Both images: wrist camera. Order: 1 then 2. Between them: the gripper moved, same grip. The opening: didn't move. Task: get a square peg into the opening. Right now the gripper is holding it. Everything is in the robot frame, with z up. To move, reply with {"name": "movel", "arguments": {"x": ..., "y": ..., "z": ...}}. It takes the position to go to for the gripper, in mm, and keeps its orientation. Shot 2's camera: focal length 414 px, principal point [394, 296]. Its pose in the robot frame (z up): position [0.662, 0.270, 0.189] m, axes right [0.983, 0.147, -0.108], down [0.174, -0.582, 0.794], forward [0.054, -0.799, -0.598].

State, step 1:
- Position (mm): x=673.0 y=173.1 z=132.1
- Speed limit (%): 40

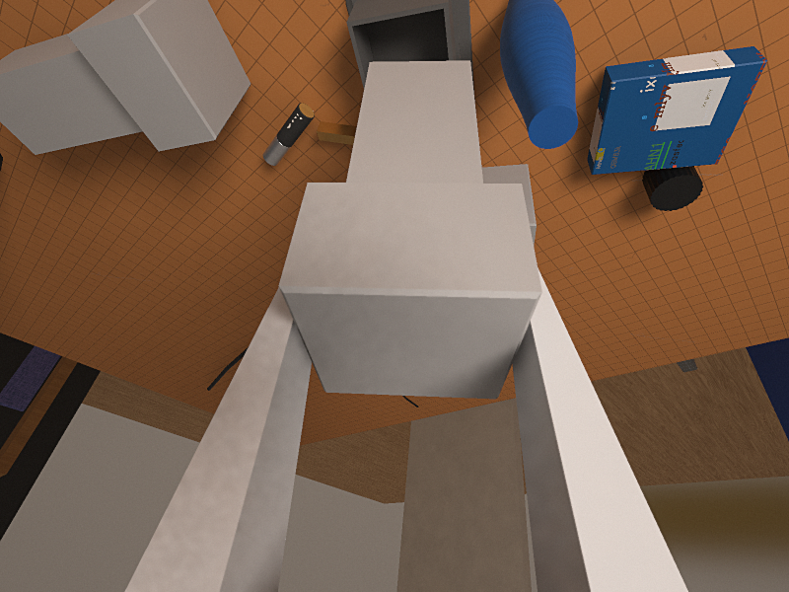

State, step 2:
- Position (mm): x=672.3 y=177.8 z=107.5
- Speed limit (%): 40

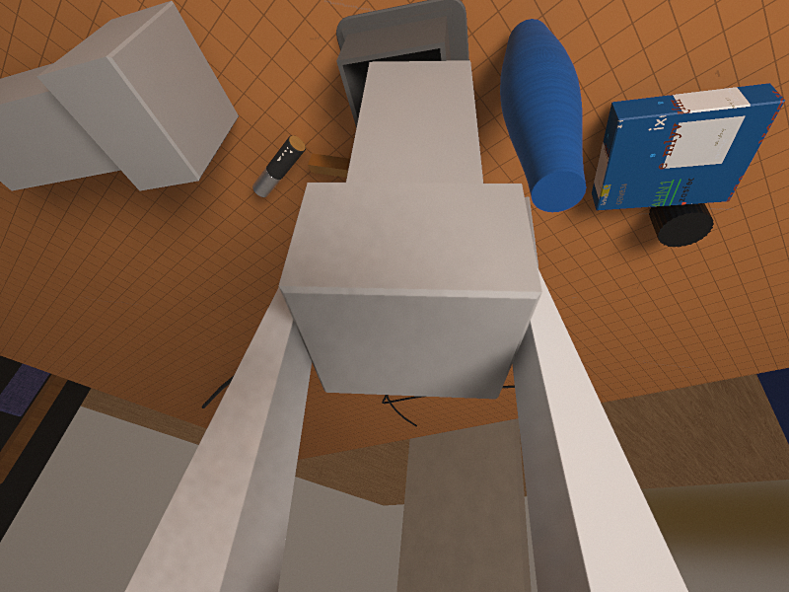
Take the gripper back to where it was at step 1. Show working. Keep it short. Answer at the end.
Now at x=672.3 y=177.8 z=107.5
Move by x=0.7 y=-4.7 z=24.6
x: 672.3 + 0.7 = 673.0
y: 177.8 - 4.7 = 173.1
z: 107.5 + 24.6 = 132.1
=> {"name": "movel", "arguments": {"x": 673.0, "y": 173.1, "z": 132.1}}
